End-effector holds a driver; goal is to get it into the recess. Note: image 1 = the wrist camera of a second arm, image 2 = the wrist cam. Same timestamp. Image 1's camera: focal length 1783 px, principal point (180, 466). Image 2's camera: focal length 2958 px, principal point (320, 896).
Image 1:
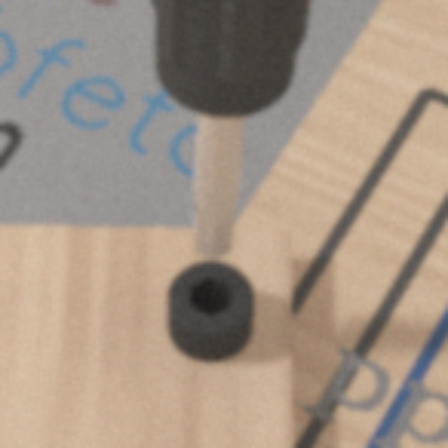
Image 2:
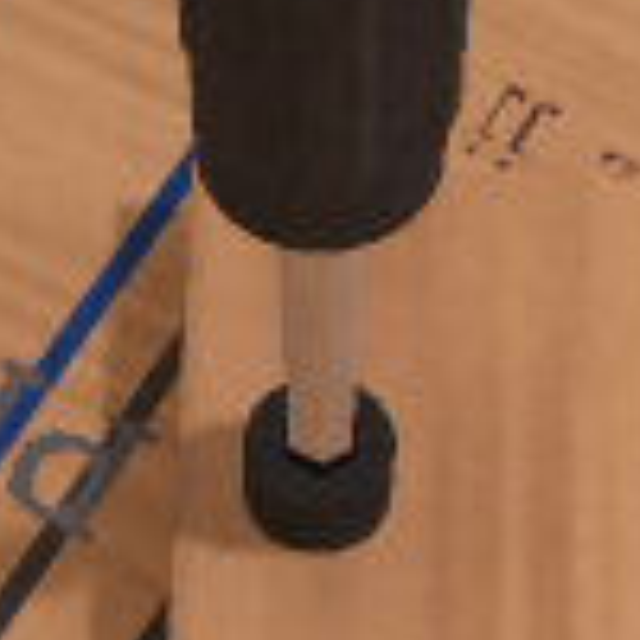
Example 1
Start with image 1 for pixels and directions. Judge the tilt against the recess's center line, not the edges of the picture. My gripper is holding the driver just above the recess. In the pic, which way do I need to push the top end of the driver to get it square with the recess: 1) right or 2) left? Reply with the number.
2
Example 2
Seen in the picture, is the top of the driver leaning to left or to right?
right
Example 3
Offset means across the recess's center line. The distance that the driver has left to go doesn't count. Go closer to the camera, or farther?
Closer.
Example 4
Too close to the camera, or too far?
Too far.
